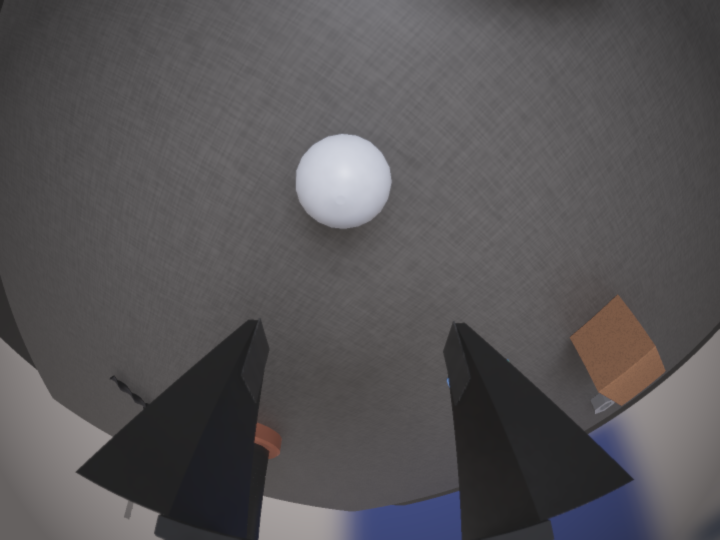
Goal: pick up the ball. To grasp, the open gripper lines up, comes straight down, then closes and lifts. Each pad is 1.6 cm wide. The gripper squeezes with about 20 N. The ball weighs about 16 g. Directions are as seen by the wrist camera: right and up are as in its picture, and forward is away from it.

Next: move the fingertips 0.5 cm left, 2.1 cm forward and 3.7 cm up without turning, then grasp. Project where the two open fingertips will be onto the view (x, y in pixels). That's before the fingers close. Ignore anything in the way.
[268, 231] and [421, 233]

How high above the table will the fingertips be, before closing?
2.6 cm

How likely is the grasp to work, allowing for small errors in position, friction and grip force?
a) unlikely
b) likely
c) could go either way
a
